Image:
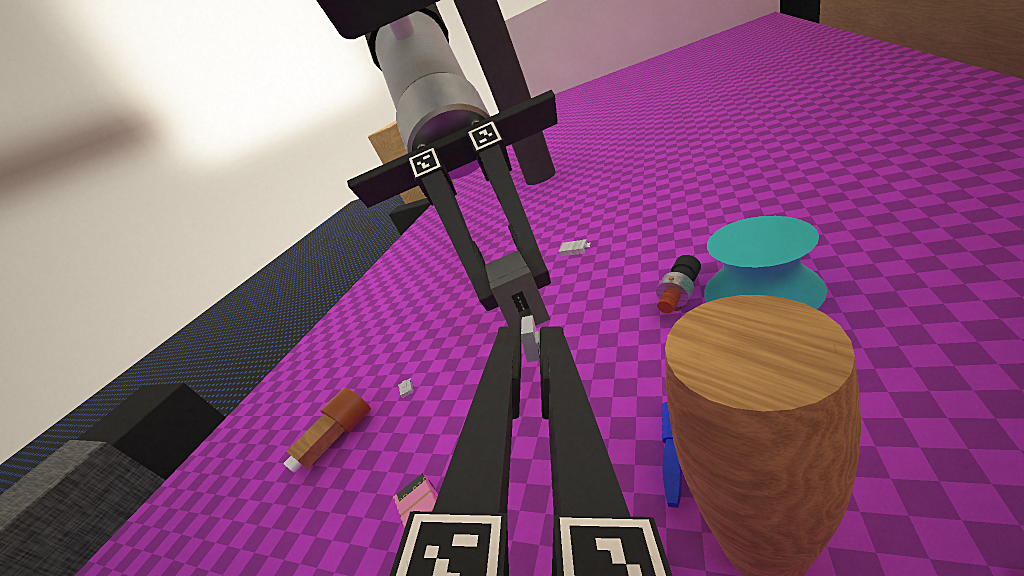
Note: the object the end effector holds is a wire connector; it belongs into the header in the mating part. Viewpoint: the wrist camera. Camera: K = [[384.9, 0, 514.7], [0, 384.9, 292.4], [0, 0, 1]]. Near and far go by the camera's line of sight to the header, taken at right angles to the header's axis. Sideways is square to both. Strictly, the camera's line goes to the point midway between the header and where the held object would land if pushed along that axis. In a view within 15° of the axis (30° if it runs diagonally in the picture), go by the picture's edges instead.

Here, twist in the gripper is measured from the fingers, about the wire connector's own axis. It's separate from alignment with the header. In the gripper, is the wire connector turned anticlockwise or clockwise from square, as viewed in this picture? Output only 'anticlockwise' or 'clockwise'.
anticlockwise
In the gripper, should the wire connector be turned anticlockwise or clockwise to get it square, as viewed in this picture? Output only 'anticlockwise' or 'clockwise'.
clockwise
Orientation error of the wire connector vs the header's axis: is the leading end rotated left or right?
Right
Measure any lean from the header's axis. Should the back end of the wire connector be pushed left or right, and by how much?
Right, 10°
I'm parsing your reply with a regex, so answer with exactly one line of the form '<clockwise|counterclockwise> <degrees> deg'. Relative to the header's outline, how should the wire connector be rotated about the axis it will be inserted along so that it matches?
counterclockwise 9 deg
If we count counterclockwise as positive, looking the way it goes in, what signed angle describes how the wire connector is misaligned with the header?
-9°
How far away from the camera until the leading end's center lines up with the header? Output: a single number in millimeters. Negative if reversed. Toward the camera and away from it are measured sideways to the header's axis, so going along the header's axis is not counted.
-4.6
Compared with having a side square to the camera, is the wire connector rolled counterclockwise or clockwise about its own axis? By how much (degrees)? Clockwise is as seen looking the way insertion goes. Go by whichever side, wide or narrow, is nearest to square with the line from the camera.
Counterclockwise, 13°
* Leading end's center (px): (530, 327)
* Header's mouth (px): (521, 304)
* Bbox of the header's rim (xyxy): [510, 291, 531, 318]
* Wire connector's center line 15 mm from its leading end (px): (530, 346)
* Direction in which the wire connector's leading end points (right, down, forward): [0.04, -0.40, 0.92]
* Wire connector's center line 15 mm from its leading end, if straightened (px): (537, 345)
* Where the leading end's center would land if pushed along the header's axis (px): (524, 313)
